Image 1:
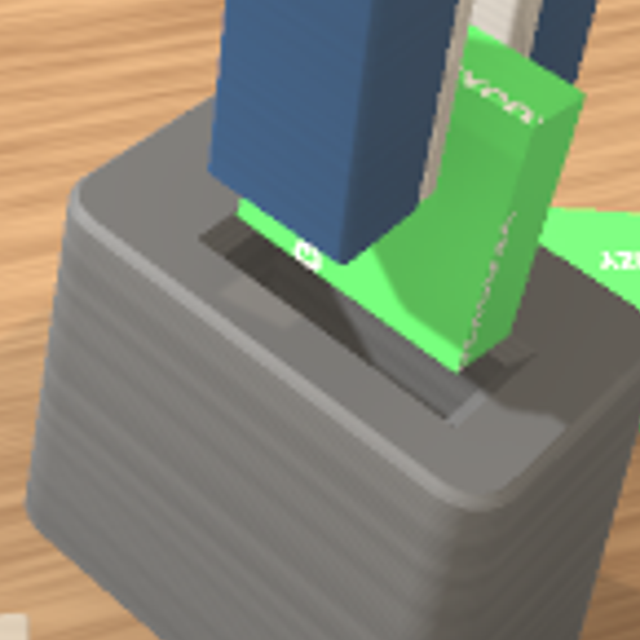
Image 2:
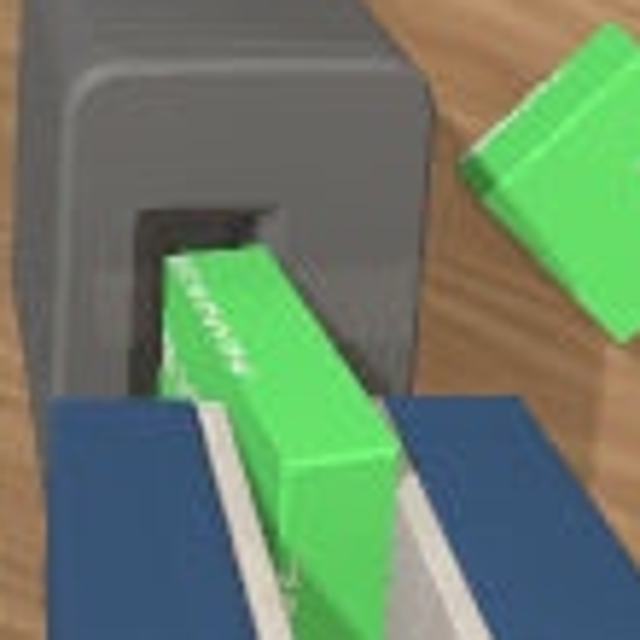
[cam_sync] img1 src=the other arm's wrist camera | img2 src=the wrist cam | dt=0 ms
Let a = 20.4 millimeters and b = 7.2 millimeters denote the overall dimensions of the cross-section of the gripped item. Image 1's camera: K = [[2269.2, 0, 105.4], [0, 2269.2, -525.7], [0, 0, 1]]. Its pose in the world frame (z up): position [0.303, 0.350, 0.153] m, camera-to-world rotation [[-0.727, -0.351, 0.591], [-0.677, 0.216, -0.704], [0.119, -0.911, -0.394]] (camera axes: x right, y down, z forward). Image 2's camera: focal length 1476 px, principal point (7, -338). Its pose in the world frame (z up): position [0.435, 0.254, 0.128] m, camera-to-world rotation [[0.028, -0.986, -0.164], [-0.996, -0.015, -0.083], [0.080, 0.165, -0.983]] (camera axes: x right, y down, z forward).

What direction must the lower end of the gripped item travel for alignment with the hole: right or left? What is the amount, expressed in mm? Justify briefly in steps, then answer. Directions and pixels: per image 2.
Leading end at (207, 380), hole at (203, 361)
Gap along the axis ≈ 1.8 mm
Pushed straight in, it lands at (201, 363)
Its miss has a component of 2.6 px left
Scale that way ≈ 13.83 px/mm
Offset = 2.6 / 13.83 = 0.2 mm
So: Right, 0.2 mm

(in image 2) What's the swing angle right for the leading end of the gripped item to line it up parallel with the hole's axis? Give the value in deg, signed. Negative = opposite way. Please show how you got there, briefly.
Leading end at (207, 380)
20 mm back along its center line: (324, 600)
If it were straight, that would be at (281, 603)
The difference has a component of 41.9 px right
At about 17.26 px/mm, that's 41.9 / 17.26 = 2.4 mm
Its tail end leans asin(2.4 / 20) = 7° that way, so its leading end points left
So: 7

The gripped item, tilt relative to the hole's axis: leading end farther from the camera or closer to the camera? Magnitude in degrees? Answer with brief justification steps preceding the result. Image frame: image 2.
Leading end at (207, 380)
20 mm back along its center line: (324, 600)
If it were straight, that would be at (281, 603)
The difference has a component of 14.2 px farther from the camera
At about 14.88 px/mm, that's 14.2 / 14.88 = 1.0 mm
Its tail end leans asin(1.0 / 20) = 3° that way, so its leading end points closer to the camera
So: Closer, 3 degrees
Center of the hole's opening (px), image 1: (364, 293)
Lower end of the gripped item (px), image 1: (369, 277)
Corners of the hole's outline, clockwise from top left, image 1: (225, 240), (288, 195), (510, 349), (449, 403)
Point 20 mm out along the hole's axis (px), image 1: (410, 78)
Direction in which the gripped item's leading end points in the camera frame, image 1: [-0.21, 0.93, 0.30]
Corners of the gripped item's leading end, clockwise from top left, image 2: (165, 253), (263, 244), (246, 501), (152, 514)
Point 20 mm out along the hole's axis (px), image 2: (275, 575)
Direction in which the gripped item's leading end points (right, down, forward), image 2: [-0.21, -0.17, 0.96]
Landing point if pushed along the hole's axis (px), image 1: (365, 296)
